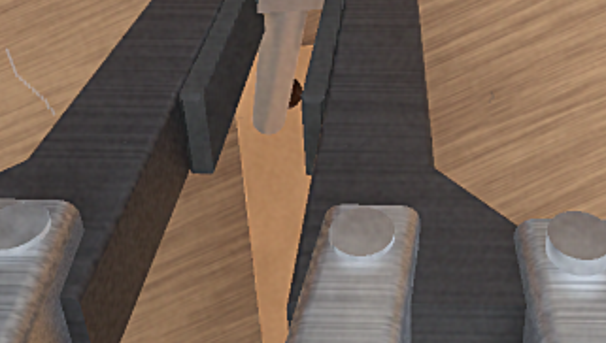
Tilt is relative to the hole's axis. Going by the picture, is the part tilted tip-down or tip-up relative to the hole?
tip-down
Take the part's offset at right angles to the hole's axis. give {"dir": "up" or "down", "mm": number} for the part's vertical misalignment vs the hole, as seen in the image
{"dir": "down", "mm": 4}
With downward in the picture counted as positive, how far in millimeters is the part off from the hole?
+4 mm
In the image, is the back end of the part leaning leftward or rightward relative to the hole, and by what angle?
Rightward, 12°
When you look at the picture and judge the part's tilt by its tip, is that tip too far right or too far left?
The tip is too far left.
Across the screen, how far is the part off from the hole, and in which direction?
1 mm to the left
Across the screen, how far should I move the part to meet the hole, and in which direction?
1 mm to the right
